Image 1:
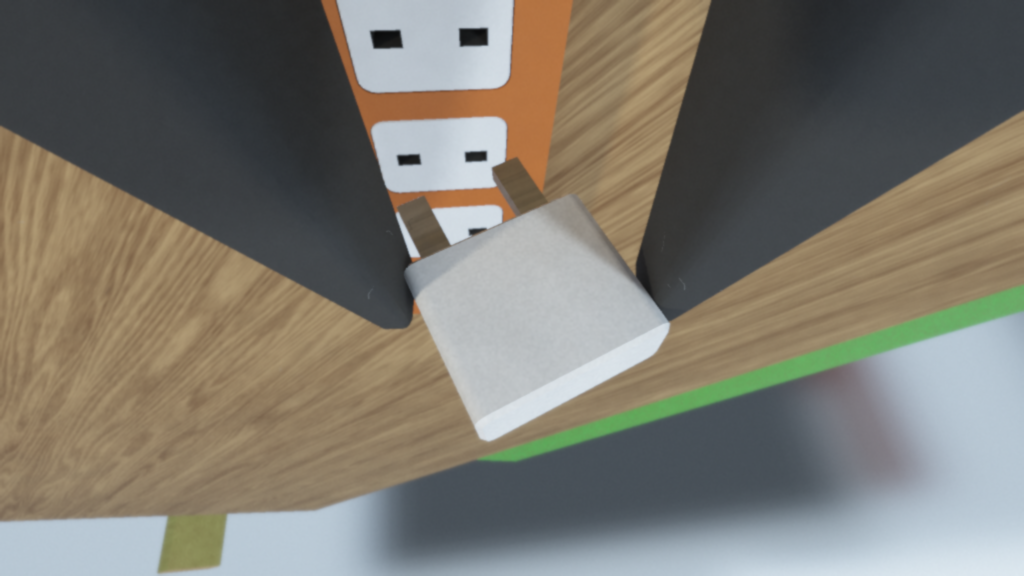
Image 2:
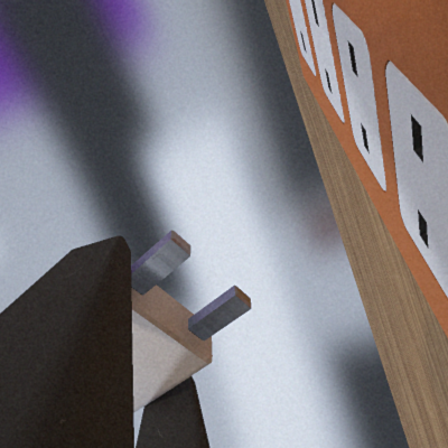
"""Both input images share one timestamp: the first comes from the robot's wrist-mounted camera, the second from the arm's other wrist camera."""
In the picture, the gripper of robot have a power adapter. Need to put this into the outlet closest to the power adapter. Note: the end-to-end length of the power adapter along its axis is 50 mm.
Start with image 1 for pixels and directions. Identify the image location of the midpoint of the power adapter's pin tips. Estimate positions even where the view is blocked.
(458, 185)
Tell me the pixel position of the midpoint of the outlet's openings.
(430, 38)
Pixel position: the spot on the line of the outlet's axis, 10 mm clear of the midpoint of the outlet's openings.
(432, 64)
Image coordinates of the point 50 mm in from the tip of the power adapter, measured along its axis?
(575, 384)
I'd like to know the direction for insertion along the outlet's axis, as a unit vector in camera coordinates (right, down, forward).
[-0.11, -0.88, 0.47]
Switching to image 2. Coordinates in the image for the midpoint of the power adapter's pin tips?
(215, 270)
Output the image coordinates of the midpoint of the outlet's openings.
(420, 187)
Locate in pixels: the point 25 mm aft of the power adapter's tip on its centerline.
(145, 323)
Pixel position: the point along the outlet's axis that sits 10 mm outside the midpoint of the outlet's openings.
(369, 205)
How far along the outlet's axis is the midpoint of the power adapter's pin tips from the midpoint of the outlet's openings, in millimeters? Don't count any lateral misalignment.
46.2 mm
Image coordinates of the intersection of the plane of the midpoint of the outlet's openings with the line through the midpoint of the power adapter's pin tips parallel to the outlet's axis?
(417, 197)
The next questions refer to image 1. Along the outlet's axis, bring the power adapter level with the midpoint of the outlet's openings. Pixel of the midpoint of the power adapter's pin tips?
(447, 45)
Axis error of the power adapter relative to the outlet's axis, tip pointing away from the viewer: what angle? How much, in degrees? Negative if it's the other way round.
+2
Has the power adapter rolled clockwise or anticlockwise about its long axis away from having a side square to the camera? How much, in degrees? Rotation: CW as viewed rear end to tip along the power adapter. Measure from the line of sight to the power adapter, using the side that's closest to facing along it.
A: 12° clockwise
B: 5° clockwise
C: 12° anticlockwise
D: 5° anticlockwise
A
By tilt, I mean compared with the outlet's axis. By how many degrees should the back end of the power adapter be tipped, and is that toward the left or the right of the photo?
21°, toward the left.
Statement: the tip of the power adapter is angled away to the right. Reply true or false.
false
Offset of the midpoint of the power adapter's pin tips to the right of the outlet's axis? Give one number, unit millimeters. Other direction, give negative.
+4.1
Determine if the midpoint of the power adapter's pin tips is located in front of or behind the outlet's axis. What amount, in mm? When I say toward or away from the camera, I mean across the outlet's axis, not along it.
behind, 2.2 mm
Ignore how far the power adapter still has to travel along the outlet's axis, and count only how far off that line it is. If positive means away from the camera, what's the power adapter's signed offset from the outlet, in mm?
+2.2 mm
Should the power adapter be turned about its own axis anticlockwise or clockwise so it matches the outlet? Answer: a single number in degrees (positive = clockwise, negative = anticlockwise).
+5
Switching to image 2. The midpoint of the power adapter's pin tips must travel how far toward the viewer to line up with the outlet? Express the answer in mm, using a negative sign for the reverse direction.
+4.3
